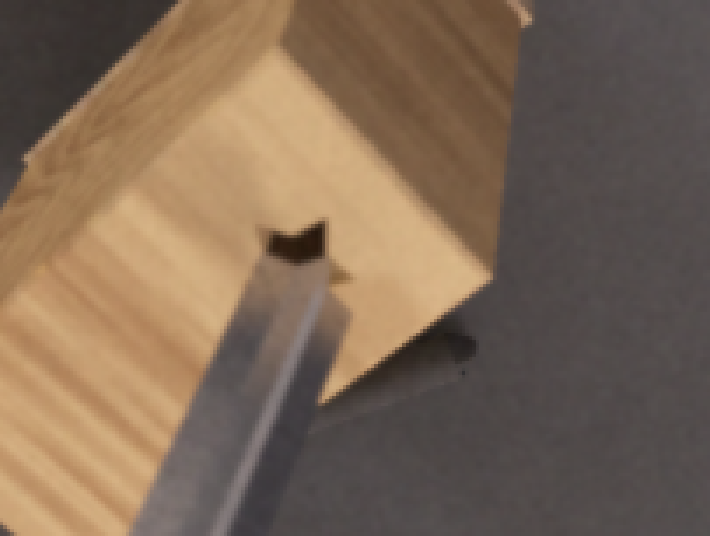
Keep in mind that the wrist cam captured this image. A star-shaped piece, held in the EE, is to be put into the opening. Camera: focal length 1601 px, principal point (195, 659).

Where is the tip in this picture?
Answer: (299, 292)

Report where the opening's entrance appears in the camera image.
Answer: (296, 266)

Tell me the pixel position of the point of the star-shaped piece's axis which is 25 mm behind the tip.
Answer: (214, 490)

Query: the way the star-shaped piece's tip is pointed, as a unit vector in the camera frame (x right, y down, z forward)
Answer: [0.29, -0.71, 0.64]

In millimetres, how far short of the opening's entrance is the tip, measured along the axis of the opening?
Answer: 4.1 mm

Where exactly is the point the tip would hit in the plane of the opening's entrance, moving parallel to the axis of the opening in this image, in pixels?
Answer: (306, 267)

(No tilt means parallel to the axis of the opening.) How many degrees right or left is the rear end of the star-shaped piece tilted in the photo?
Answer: 4.7° left.

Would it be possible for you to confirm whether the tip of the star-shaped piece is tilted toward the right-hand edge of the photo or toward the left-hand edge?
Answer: It is tilted toward the right-hand edge.

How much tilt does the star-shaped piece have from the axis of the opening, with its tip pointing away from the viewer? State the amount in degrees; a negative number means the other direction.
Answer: -6.5

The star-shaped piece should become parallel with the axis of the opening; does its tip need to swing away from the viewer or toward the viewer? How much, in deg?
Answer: away, 6.5°

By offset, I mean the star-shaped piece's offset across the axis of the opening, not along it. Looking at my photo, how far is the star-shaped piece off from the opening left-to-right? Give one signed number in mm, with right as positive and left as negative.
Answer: +0.9 mm

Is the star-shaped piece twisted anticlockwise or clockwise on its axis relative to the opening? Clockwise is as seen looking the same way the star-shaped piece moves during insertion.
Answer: clockwise

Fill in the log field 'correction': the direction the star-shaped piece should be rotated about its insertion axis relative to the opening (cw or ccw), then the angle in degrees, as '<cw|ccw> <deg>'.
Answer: ccw 4.4

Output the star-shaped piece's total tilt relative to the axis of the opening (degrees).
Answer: 8.0°
